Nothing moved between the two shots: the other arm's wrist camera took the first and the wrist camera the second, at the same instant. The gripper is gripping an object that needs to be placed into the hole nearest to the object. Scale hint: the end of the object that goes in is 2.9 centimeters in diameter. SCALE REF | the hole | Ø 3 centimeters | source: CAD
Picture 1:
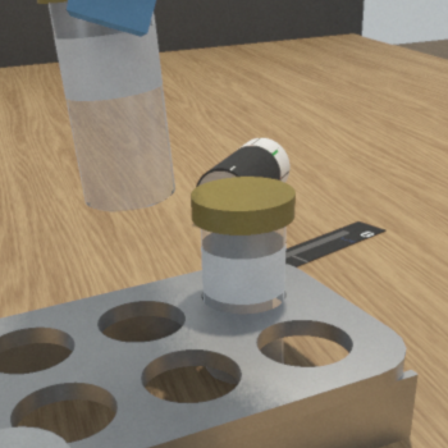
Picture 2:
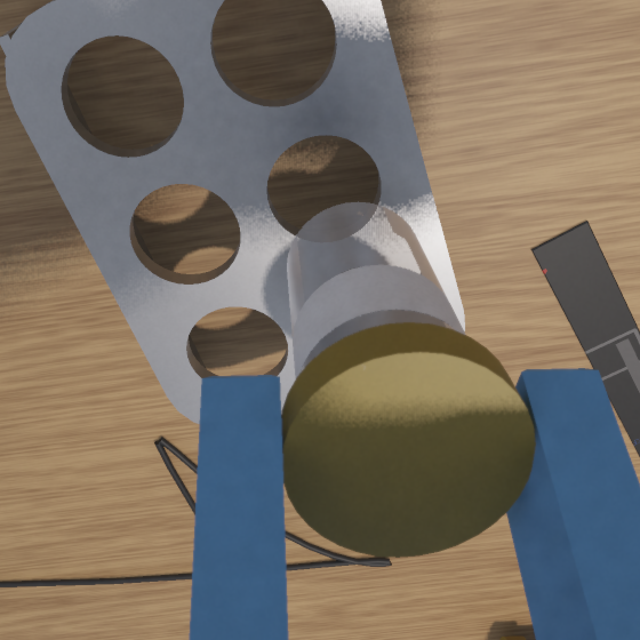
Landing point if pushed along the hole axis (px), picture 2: (340, 190)
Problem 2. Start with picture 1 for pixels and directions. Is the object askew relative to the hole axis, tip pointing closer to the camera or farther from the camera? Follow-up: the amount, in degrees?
Closer, 1°
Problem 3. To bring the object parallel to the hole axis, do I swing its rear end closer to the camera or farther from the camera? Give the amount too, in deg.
Closer, 1°
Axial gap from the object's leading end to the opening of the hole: 42.0 mm
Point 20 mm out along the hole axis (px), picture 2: (328, 222)
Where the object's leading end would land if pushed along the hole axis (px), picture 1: (140, 314)
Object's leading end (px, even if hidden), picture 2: (353, 264)
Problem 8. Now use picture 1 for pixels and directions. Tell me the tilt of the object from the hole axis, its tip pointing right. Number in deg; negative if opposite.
4
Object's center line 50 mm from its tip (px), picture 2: (389, 392)
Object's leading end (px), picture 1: (130, 197)
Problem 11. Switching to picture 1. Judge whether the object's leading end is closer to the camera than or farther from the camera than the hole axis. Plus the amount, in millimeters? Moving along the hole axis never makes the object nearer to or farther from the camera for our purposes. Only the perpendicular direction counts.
Farther, 4.4 mm
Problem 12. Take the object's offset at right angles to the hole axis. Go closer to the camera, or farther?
Closer.
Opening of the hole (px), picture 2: (324, 190)
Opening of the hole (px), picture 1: (141, 320)
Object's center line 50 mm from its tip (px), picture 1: (104, 28)
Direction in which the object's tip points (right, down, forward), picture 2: [-0.03, -0.45, 0.89]
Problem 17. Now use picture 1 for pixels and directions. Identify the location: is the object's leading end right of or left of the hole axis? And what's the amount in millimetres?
Left, 0.1 mm
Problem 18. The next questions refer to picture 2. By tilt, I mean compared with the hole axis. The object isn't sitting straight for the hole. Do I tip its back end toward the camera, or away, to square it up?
Away
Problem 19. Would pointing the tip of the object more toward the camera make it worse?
No
